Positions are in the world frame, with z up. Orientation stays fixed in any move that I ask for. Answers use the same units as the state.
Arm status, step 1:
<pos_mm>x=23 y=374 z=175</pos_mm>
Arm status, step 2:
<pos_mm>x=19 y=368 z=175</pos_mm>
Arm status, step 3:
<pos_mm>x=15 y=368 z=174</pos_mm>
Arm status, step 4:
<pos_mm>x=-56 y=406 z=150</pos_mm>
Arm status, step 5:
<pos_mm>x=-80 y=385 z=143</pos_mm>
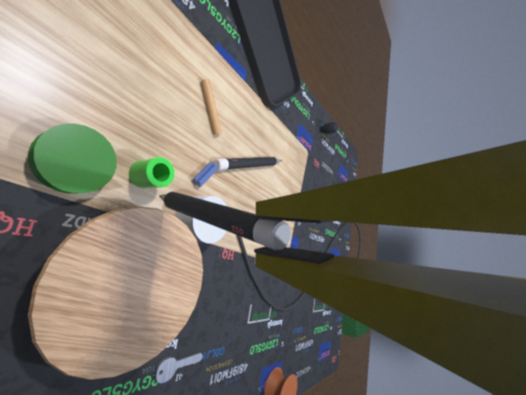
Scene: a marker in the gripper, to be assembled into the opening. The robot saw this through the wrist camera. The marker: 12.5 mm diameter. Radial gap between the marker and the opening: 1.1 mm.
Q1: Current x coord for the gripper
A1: -80 mm

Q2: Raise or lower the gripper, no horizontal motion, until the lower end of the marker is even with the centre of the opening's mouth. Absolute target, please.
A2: x=-80 y=385 z=142

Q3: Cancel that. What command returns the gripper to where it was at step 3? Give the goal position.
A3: x=15 y=368 z=174
